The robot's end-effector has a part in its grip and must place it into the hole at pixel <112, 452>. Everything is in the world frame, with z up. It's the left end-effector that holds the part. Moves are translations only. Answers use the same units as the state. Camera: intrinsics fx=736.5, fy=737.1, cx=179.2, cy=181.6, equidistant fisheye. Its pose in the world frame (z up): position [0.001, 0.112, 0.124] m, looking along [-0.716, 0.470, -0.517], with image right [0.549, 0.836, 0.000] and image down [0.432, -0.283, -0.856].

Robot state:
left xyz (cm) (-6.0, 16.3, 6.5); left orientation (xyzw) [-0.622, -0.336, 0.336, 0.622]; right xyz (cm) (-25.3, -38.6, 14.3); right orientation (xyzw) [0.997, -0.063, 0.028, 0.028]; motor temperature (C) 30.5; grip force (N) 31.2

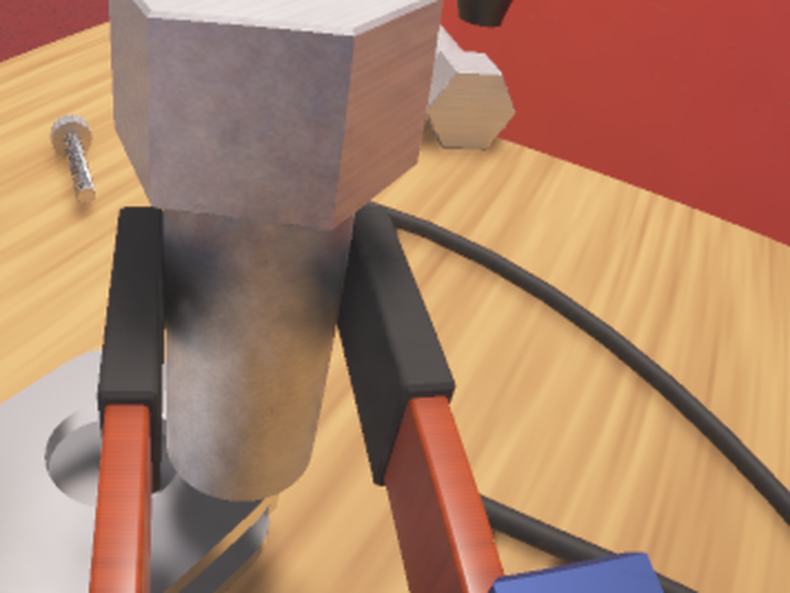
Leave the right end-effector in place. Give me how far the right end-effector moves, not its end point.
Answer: (0.0, 0.0, 0.0)
